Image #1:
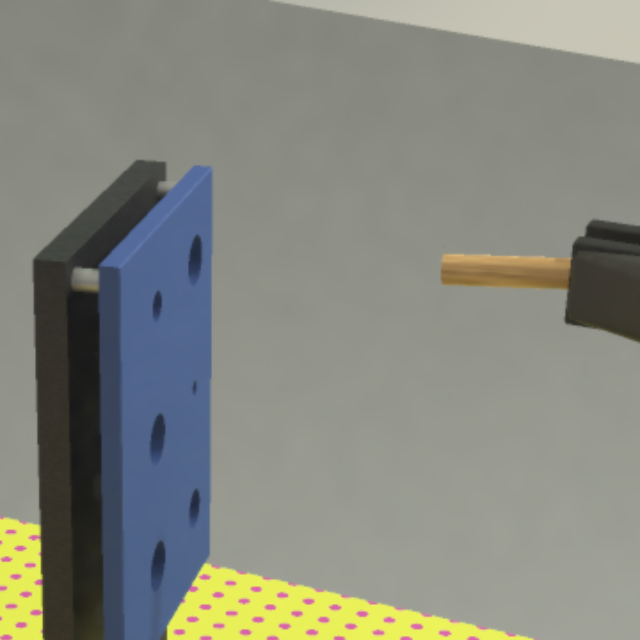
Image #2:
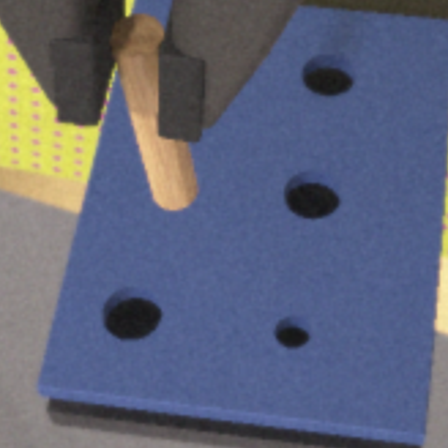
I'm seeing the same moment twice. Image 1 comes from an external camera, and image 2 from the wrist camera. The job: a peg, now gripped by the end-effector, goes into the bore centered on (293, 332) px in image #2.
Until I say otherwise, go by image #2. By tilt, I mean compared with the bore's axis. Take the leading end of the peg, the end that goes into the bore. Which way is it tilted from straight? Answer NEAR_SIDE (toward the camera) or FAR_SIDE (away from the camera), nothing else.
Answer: FAR_SIDE

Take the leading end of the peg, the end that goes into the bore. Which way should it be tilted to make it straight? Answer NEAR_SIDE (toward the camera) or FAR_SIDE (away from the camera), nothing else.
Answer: NEAR_SIDE

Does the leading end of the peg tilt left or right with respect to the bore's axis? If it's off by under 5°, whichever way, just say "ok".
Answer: ok

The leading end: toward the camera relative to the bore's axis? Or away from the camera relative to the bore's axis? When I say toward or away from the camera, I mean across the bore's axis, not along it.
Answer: Toward

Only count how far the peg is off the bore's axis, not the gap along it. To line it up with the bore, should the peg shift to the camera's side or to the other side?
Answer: the other side
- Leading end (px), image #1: (443, 269)
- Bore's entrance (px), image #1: (157, 306)
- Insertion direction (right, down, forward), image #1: [-0.96, -0.11, 0.26]
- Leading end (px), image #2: (175, 190)
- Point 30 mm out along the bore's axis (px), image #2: (291, 254)
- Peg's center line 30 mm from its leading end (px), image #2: (145, 70)
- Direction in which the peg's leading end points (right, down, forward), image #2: [0.15, 0.38, 0.91]
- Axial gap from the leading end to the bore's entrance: 61 mm
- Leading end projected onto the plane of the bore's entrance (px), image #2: (204, 363)
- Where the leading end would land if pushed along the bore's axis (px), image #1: (176, 245)

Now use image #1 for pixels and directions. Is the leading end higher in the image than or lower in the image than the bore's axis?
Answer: Higher
